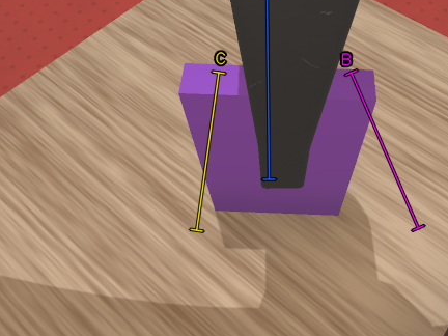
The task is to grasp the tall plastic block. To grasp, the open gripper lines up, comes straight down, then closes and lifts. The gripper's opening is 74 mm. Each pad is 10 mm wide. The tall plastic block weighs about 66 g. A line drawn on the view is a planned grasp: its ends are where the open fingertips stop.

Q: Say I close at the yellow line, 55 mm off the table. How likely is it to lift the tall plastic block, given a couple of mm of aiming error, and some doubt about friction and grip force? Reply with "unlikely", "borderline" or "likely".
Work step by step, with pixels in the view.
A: Open fingertips: (196, 230) and (218, 72)
Way in: clear.
The fingers overlap it by 37 mm from their tips.
Width at the pads: 12 mm
Once gripped, the pads press on it head-on.
Weight: about 66 g
Center of mass: (277, 155), 29 mm horizontally from the middle of where it's gripped
The pads can hold that.
Answer: likely
